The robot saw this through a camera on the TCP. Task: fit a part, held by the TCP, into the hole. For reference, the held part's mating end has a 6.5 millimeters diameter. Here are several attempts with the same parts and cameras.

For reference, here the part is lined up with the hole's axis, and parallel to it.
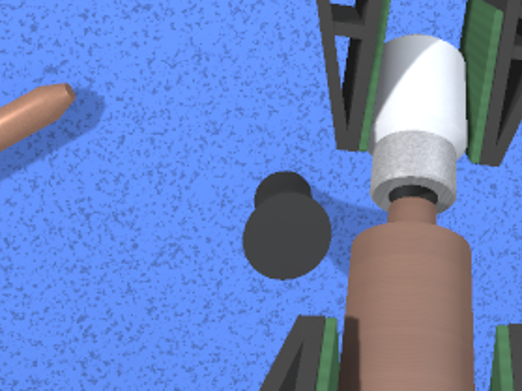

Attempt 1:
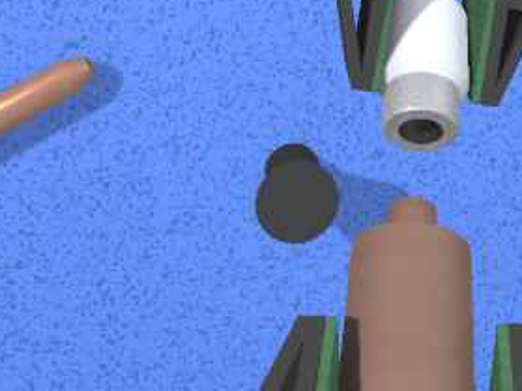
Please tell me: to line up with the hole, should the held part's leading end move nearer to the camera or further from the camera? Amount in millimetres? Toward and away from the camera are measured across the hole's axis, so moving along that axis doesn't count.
3.0 mm further
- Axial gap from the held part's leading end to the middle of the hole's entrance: 13.9 mm

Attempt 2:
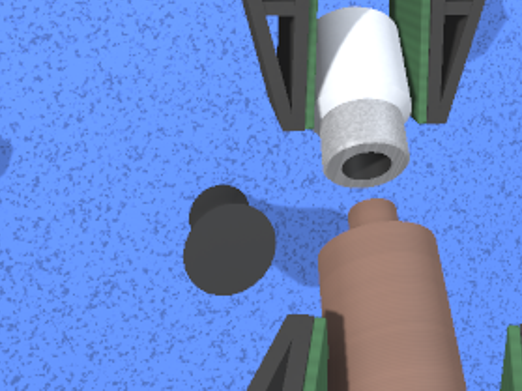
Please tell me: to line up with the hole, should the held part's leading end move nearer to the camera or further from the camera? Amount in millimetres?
3.9 mm nearer
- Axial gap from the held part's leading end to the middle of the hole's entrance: 4.3 mm

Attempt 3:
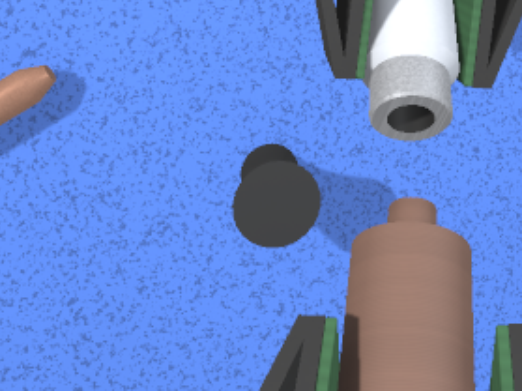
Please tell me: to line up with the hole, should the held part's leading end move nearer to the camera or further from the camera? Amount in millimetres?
4.8 mm nearer
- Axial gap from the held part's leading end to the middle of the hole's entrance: 10.7 mm

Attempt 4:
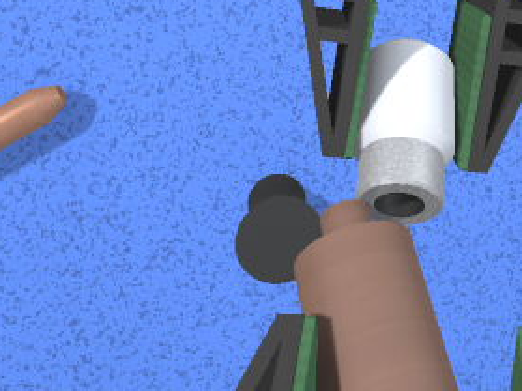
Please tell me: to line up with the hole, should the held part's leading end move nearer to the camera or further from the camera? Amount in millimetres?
0.9 mm nearer
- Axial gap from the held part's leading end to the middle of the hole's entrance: 1.1 mm

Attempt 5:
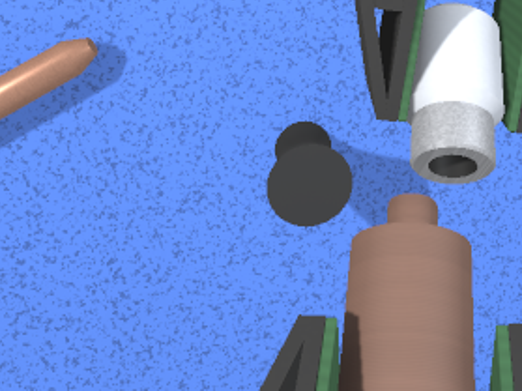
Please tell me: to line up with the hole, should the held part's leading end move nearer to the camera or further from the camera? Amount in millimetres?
0.2 mm further
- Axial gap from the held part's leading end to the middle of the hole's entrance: 5.5 mm

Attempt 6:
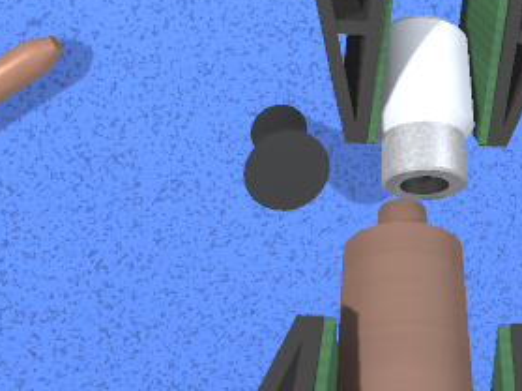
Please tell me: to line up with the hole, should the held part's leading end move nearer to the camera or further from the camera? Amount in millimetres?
0.2 mm nearer
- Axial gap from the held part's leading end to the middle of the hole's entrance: 3.2 mm
